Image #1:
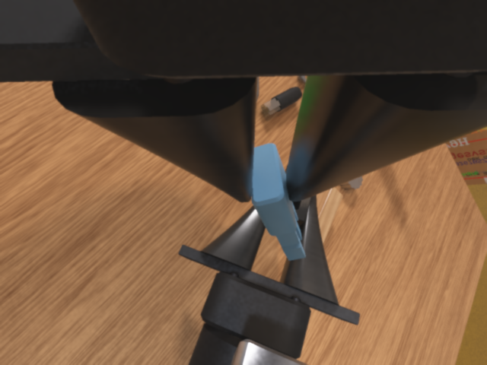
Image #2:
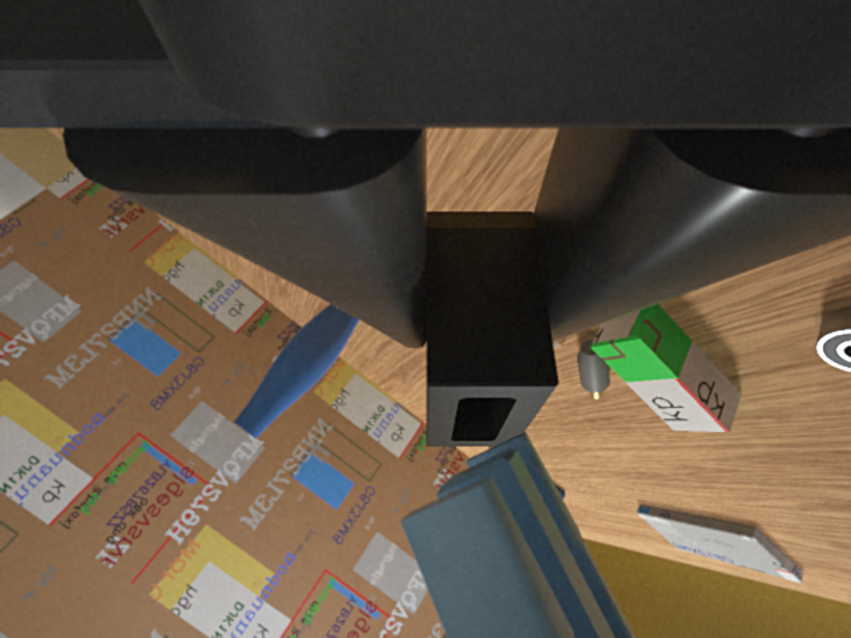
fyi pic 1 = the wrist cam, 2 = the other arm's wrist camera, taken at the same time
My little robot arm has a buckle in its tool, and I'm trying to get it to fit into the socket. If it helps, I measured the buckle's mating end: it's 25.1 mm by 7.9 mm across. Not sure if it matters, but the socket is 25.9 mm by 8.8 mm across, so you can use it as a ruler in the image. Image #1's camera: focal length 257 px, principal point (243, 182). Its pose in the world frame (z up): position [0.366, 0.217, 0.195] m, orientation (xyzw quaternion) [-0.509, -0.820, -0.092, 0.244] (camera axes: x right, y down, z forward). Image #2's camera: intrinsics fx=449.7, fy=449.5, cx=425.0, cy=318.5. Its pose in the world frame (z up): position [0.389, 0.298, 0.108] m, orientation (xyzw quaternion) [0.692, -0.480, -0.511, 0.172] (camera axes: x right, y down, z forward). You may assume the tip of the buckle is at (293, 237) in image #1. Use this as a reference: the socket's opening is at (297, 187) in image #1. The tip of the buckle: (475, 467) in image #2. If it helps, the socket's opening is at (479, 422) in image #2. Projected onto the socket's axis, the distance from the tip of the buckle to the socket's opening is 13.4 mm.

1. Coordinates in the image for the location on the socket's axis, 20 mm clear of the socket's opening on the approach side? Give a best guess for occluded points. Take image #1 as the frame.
(304, 174)
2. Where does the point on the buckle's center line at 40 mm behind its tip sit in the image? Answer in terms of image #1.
(270, 185)
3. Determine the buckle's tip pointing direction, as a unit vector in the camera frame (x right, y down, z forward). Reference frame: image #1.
[0.35, 0.64, 0.69]
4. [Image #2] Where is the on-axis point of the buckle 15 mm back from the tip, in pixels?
(551, 620)
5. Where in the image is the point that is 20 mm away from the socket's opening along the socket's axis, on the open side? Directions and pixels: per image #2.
(487, 552)
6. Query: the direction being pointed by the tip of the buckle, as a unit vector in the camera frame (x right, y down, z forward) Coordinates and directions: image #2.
[-0.44, -0.87, 0.22]
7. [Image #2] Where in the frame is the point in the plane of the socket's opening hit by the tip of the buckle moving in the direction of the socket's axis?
(469, 346)
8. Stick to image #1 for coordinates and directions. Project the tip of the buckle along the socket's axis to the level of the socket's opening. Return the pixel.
(289, 240)
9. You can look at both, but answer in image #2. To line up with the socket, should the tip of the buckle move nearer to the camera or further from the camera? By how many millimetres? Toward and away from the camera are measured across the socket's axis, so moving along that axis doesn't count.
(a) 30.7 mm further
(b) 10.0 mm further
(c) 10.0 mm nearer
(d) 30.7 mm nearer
a
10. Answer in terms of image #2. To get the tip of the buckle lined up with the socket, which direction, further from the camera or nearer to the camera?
further
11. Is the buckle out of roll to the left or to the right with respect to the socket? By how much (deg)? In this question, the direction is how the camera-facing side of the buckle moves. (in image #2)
left, 26°
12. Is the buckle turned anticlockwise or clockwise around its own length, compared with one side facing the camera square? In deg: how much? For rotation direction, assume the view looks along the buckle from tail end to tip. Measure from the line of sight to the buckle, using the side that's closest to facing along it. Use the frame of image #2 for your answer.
anticlockwise, 19°
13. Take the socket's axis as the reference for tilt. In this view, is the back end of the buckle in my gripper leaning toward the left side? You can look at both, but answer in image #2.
No
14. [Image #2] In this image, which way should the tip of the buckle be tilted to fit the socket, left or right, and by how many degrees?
Right, 24 degrees
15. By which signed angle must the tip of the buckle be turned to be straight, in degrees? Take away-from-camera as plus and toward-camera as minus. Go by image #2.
+18°
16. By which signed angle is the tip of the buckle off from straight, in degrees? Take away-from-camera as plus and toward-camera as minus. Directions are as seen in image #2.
-18°
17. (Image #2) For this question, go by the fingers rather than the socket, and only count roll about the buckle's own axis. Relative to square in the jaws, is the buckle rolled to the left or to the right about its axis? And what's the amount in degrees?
0°
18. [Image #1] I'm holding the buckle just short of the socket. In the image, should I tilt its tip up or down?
Up
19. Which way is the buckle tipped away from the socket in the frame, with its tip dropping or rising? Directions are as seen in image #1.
dropping
